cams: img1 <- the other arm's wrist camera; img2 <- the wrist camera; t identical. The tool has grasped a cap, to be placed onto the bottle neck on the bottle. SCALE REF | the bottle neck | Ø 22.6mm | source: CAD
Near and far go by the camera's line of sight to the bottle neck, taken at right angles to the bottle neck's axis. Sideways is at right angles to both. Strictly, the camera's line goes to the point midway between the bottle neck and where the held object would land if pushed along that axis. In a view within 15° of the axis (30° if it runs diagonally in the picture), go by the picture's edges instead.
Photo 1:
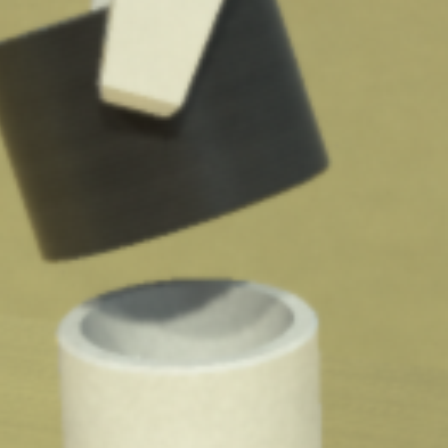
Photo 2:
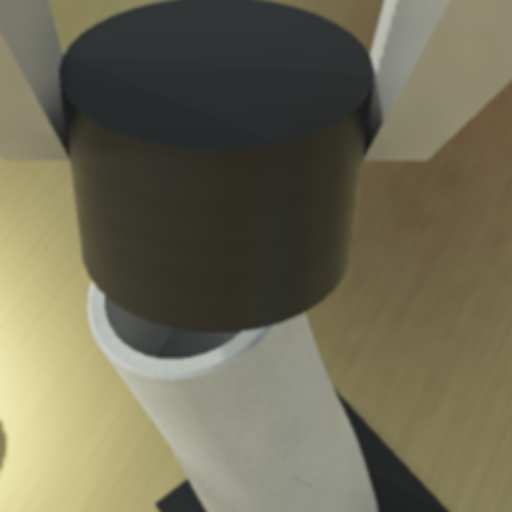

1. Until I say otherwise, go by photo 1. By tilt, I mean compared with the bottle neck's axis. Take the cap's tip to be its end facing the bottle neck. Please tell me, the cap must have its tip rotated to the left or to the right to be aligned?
To the left.
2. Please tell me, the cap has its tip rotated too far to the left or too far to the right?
Too far to the right.
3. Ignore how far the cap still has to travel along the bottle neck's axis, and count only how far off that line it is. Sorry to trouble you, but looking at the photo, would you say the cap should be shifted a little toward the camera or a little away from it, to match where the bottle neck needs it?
toward
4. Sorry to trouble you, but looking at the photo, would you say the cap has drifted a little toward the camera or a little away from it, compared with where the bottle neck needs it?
away
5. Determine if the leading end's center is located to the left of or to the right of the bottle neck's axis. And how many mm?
Right, 0.4 mm
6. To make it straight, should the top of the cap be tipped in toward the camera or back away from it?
It should be tipped 13 degrees in toward the camera.
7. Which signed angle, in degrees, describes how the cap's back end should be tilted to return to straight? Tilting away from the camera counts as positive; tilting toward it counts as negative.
-13°
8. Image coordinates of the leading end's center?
[187, 213]
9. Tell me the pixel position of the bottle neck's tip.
[187, 320]
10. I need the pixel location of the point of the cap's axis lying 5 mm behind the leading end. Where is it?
[169, 159]
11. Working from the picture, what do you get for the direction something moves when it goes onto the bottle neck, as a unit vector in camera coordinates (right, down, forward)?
[0.03, 0.96, 0.28]
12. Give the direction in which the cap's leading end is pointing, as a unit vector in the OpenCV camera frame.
[0.31, 0.95, 0.07]
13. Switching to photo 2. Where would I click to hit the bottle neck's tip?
[185, 283]
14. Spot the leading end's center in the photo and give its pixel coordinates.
[216, 240]
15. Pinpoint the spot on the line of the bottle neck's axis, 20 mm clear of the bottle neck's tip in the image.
[124, 164]
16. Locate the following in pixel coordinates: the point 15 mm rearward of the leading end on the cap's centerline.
[216, 108]
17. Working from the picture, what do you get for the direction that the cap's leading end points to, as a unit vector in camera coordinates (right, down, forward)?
[0.00, 0.75, 0.66]
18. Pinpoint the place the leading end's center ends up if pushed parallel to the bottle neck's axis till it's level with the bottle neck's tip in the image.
[234, 283]
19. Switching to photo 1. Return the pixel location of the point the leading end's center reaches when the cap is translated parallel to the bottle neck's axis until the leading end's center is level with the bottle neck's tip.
[191, 298]
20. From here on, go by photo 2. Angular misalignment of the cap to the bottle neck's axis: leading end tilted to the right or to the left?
Left
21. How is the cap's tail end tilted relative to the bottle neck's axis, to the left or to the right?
Right
